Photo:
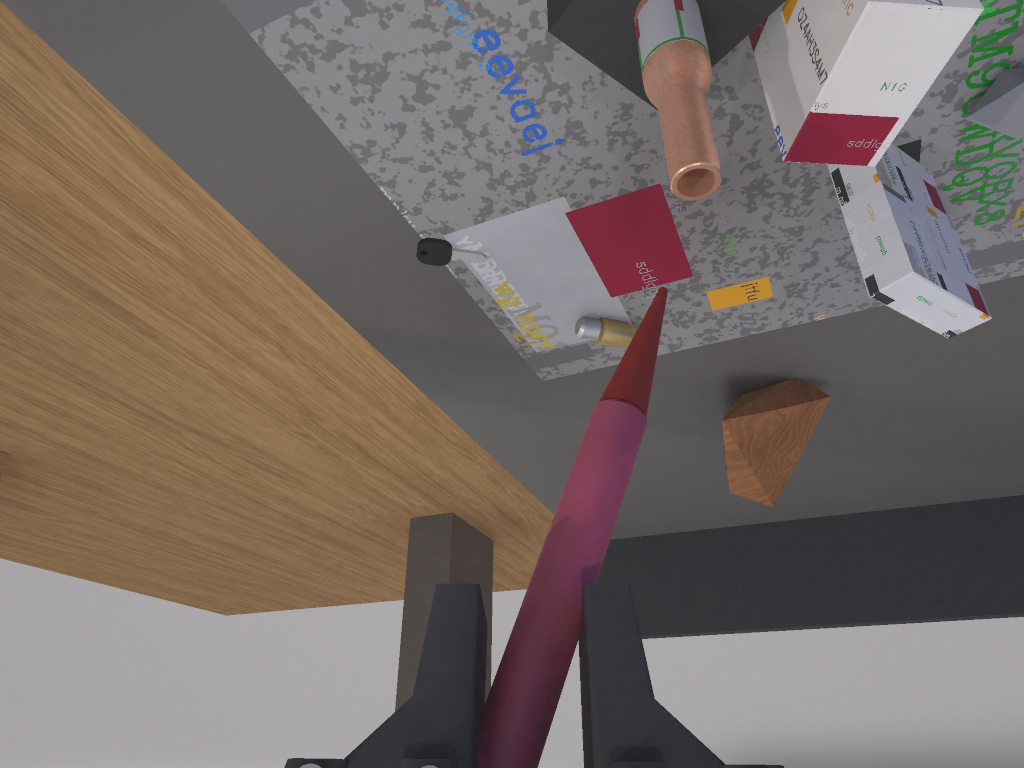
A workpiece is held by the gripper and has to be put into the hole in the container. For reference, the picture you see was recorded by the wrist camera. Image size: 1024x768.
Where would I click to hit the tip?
(663, 289)
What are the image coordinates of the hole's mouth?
(696, 183)
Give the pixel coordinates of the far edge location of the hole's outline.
(697, 196)
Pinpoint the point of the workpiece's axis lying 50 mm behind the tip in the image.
(591, 498)
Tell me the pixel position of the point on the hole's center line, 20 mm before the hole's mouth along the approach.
(706, 239)
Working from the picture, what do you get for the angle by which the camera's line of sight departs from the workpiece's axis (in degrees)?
50°
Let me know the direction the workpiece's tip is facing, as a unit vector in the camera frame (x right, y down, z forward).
[0.36, -0.81, 0.47]
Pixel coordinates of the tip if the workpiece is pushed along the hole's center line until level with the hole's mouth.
(642, 131)
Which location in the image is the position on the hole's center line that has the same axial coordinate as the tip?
(723, 334)
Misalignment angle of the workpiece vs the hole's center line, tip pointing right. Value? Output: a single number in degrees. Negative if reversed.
20
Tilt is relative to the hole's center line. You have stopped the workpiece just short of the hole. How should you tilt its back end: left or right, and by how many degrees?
Right, 20°
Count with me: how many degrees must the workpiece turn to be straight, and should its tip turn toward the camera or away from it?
7 degrees, toward the camera.
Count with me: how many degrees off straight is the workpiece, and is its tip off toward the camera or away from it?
7 degrees, away from the camera.
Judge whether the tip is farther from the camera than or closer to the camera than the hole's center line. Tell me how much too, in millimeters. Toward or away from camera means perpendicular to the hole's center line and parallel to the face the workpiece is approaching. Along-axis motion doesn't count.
Closer, 22 mm
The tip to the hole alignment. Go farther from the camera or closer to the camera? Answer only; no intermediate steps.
Farther
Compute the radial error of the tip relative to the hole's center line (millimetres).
24 mm
